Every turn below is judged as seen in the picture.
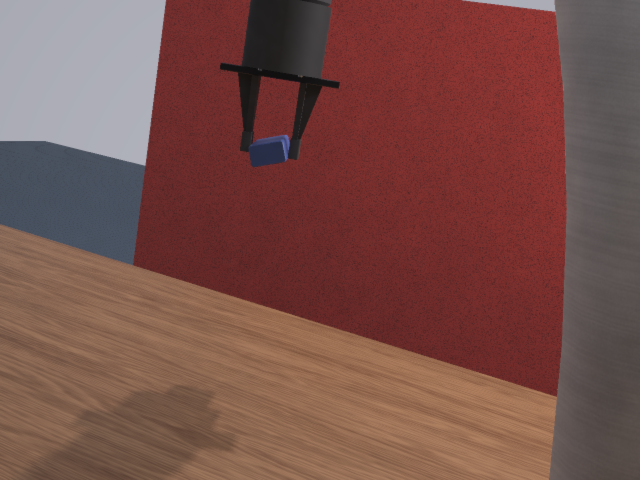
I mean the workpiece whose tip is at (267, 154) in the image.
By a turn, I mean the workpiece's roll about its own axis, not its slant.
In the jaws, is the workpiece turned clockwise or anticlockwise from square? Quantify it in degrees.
19° anticlockwise
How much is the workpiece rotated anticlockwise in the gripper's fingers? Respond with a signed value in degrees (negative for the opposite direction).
+19
